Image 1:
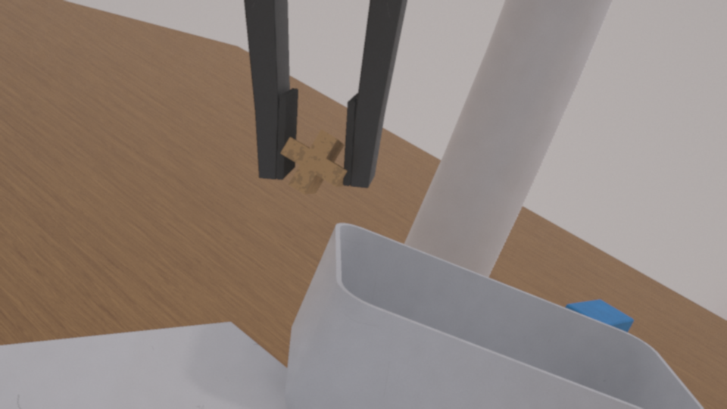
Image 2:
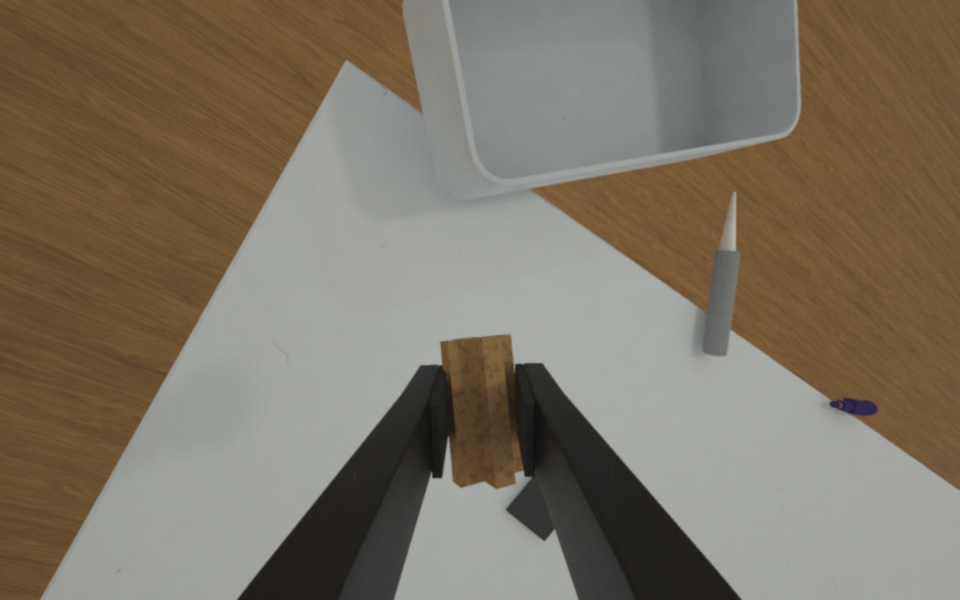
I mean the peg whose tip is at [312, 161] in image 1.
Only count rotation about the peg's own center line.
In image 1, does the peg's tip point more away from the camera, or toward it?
toward
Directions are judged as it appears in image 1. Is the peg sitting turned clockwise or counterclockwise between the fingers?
clockwise
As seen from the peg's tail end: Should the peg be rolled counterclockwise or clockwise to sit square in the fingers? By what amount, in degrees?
clockwise, 26°
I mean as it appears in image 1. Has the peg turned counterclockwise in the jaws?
no
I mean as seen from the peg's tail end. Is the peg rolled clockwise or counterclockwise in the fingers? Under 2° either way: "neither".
counterclockwise
